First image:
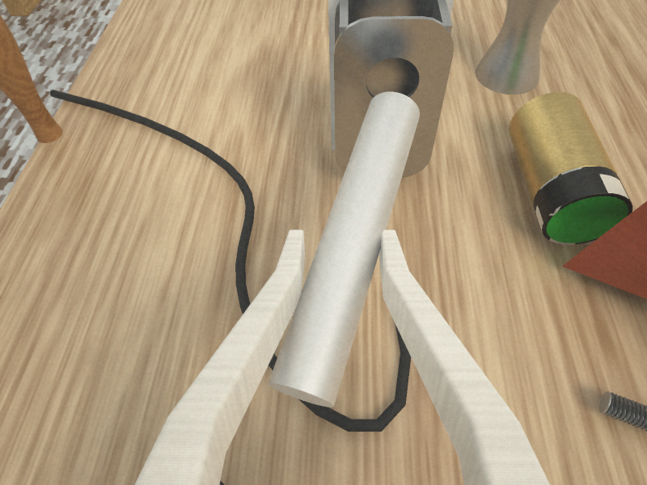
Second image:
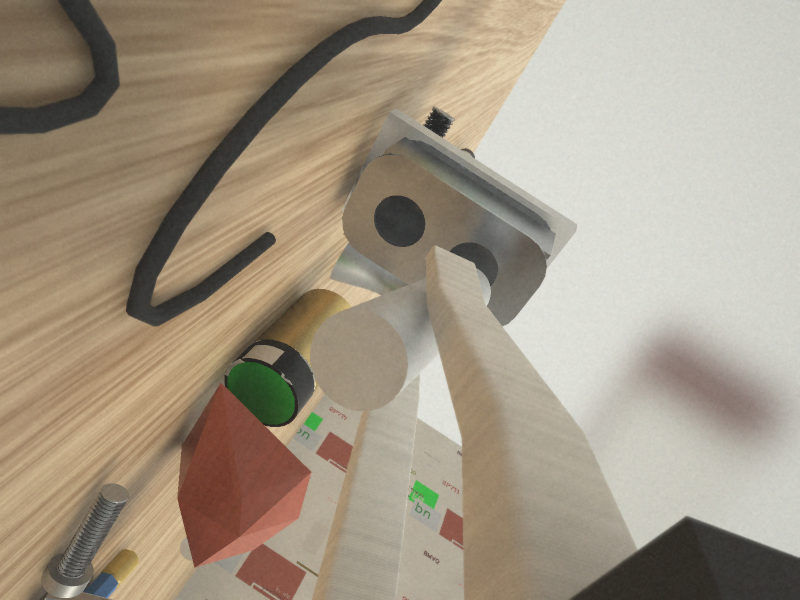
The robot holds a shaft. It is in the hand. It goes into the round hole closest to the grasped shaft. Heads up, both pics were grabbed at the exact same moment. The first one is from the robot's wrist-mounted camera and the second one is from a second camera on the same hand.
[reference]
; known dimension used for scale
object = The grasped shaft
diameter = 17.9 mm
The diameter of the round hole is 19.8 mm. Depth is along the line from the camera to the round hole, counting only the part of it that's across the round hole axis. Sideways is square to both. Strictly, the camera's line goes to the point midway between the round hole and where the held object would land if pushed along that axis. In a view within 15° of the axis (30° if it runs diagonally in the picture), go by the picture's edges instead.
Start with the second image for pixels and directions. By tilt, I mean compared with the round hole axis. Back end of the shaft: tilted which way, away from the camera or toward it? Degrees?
Toward the camera, 18°
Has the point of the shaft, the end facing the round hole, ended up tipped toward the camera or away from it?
Away from it
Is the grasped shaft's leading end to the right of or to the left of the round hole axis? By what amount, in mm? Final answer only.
1.7 mm right
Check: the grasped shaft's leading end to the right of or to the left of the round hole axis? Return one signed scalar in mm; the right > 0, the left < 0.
1.7
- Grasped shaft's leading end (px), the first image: (394, 111)
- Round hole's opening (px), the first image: (392, 81)
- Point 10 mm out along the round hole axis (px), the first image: (394, 98)
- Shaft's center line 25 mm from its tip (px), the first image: (375, 168)
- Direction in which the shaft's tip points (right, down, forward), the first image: [0.30, -0.86, 0.42]
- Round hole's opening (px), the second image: (470, 267)
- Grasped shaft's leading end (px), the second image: (464, 291)
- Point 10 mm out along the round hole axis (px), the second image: (464, 279)
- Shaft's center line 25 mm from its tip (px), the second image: (448, 301)
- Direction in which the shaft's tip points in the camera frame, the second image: [0.28, -0.14, 0.95]
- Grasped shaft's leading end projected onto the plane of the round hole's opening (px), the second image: (475, 268)
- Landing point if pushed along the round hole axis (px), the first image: (391, 77)
